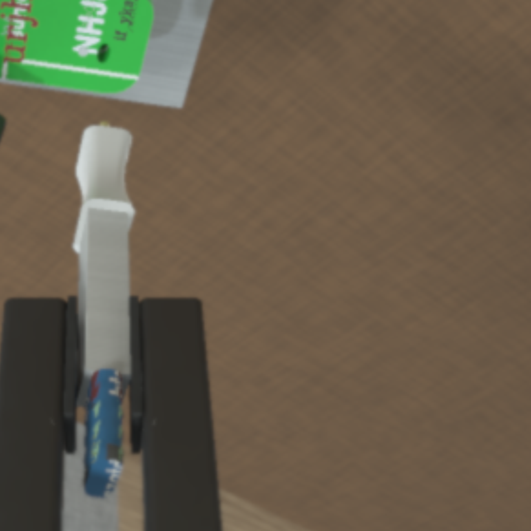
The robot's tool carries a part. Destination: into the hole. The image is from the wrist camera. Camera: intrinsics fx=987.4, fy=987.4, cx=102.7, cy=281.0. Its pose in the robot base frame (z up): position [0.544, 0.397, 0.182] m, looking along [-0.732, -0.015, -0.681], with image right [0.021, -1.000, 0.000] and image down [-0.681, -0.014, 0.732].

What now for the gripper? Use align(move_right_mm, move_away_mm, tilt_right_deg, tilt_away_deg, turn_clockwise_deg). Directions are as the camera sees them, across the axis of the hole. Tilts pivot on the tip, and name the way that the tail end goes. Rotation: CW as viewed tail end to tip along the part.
align(0.0, 0.0, 0, 0, 0)
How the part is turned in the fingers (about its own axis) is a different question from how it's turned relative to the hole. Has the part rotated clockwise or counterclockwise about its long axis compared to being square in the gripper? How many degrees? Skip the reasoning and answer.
clockwise, 10°
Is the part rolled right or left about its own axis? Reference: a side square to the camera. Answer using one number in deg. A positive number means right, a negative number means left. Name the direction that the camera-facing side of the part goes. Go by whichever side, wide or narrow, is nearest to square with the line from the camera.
+10
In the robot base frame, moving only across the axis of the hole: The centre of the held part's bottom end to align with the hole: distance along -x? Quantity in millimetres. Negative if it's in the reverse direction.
0.0
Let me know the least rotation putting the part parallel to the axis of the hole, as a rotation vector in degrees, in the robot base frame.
[0, 0, 0]
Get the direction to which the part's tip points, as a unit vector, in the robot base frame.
[0.00, 0.00, -1.00]
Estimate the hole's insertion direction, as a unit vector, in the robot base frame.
[0.00, 0.00, -1.00]
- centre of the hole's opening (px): (103,53)
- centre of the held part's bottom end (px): (103,129)
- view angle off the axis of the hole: 34°
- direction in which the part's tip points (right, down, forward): [0.00, -0.73, 0.68]
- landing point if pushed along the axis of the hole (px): (103,53)
